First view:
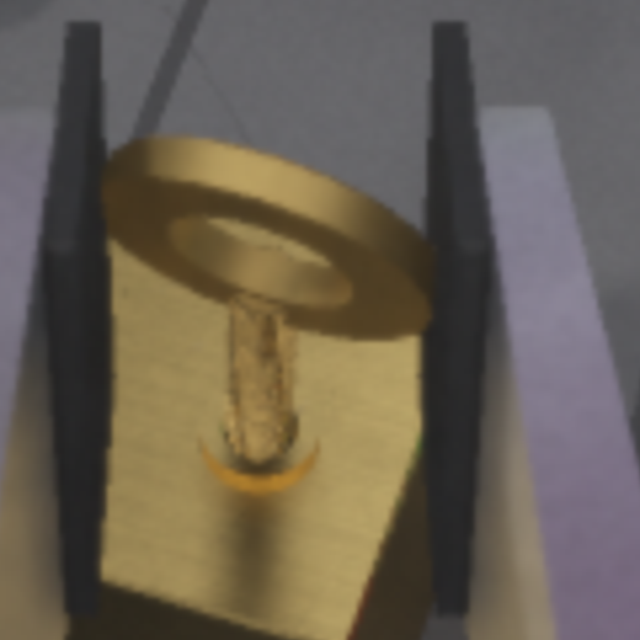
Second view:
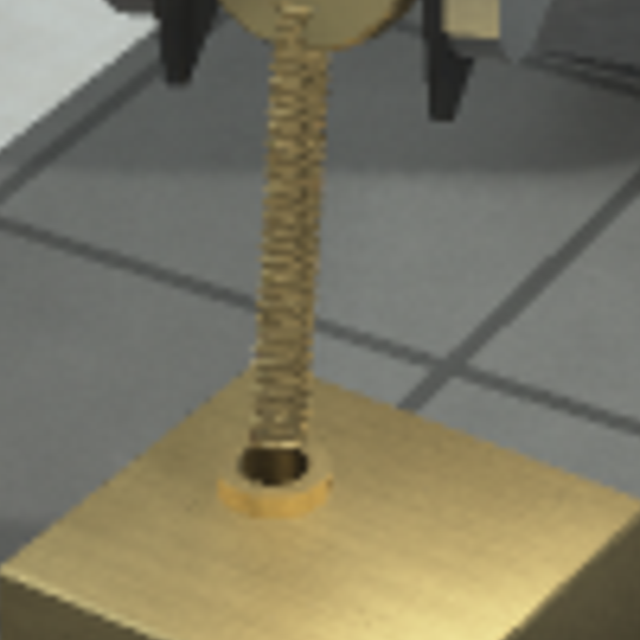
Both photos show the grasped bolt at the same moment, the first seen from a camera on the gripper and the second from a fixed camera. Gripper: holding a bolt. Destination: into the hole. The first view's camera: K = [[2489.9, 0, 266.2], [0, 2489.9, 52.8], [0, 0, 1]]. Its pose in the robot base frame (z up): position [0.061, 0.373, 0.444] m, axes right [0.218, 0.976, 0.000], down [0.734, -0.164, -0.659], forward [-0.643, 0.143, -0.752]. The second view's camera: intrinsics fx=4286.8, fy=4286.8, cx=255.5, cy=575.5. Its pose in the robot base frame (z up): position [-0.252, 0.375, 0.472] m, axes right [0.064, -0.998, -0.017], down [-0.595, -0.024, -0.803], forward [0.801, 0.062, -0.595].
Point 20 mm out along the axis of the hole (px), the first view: (259, 233)
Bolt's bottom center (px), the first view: (258, 430)
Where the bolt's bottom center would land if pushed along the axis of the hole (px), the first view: (258, 439)
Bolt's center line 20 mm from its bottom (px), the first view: (263, 333)

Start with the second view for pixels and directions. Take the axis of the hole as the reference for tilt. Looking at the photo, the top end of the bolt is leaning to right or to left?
right
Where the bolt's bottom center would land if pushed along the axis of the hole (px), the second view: (279, 455)
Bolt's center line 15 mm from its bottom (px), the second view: (291, 220)
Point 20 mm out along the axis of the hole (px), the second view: (268, 203)
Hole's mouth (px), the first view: (260, 425)
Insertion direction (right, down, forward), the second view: [0.02, 0.80, 0.60]
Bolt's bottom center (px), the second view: (279, 442)
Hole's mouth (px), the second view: (273, 464)
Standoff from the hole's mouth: 1.1 mm

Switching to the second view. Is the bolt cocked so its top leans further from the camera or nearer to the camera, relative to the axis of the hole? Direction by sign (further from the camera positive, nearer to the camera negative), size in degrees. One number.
17
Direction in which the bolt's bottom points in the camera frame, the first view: [-0.02, 0.41, 0.91]
